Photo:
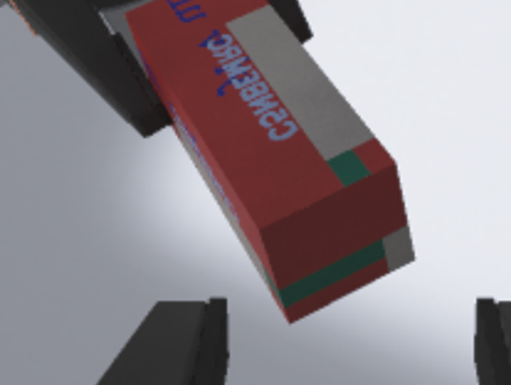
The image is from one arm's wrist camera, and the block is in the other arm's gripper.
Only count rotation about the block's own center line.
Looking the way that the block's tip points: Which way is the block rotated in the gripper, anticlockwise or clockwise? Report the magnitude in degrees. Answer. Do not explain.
Anticlockwise, 9°

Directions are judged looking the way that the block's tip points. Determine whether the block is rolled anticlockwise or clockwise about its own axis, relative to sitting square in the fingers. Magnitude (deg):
Anticlockwise, 9°

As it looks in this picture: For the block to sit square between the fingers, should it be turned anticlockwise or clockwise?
Anticlockwise
